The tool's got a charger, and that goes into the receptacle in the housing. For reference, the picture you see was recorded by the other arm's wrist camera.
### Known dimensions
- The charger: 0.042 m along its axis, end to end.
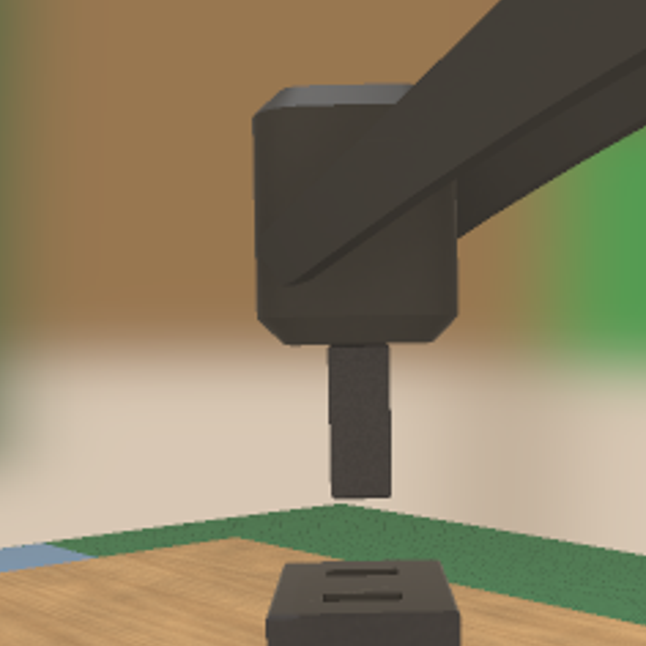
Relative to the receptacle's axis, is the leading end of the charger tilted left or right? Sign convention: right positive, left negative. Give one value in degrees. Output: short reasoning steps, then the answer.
Leading end at [361, 490]
30 mm back along its center line: [355, 215]
If it were straight, that would be at [354, 215]
The difference has a component of 1.4 px right
At about 9.33 px/mm, that's 1.4 / 9.33 = 0.2 mm
Its rear end leans asin(0.2 / 30) = 0° that way
Final answer: 0
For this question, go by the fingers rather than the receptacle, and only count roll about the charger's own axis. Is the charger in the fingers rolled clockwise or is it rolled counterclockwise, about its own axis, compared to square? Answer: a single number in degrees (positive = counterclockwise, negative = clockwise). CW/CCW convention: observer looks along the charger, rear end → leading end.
17
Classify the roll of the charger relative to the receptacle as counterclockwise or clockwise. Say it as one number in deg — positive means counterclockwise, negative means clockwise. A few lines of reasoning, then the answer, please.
Across its leading end, its midline runs from [332, 491] to [390, 490]
Matched to the receptacle, that would run from [332, 491] to [390, 490]
So it's rolled about 0°
Final answer: 0
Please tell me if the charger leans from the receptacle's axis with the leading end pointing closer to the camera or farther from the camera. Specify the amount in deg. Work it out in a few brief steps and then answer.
If it were straight, the charger would be seen about 82° from end-on
It's seen about 83° from end-on
Its rear end leans 83 - 82 = 1° farther from the camera, so its leading end points closer to the camera
Final answer: 1° closer
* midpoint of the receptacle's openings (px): [362, 584]
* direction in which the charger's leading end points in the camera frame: [0.02, 0.97, 0.22]
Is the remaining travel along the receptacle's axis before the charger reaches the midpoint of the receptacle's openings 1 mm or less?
no
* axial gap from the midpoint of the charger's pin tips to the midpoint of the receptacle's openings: 10.5 mm
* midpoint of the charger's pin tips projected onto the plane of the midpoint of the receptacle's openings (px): [363, 584]
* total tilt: 0°
